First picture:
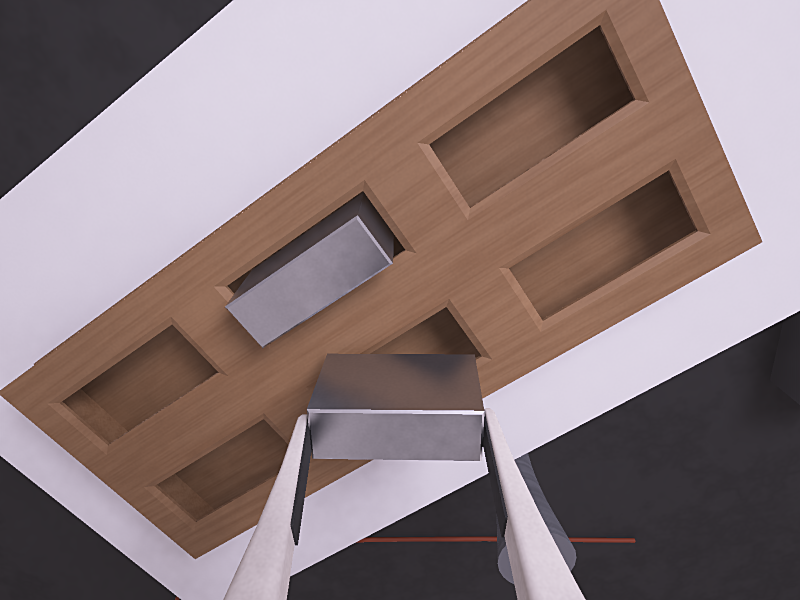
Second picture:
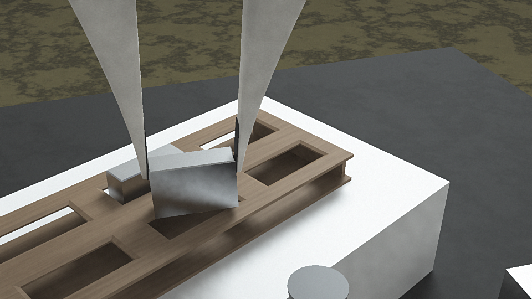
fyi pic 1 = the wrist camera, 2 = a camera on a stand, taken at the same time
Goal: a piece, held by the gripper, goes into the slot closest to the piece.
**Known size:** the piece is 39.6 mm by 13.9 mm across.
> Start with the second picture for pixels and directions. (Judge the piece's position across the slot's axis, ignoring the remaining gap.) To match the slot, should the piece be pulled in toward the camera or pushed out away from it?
Pulled in

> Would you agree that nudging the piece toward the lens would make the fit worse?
No

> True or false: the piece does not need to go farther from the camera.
True

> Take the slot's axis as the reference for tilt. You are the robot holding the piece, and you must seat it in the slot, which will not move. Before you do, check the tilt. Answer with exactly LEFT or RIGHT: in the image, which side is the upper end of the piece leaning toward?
LEFT

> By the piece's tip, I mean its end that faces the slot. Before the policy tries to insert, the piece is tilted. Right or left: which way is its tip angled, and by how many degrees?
Right, 3 degrees

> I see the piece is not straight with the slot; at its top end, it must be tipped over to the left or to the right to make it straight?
It must be tipped to the right.

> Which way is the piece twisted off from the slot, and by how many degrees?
Clockwise, 33°

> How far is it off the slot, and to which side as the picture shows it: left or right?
0.9 mm to the right

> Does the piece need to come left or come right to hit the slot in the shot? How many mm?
Left, 0.9 mm
